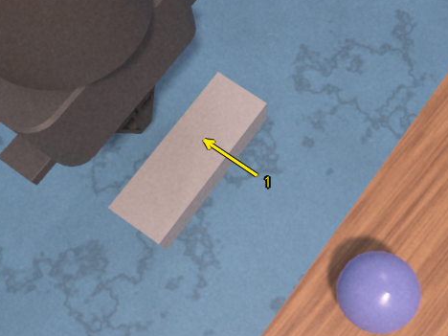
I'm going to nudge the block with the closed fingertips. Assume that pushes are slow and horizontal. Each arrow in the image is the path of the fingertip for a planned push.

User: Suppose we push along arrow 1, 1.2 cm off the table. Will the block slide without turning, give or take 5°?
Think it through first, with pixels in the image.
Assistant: The push goes from [256, 174] to [205, 140].
In the image, it goes mostly left.
The center of mass is at [192, 160].
The push's line passes above the center of mass.
Pushing left, above the center of mass, turns it counterclockwise.
Answer: No.
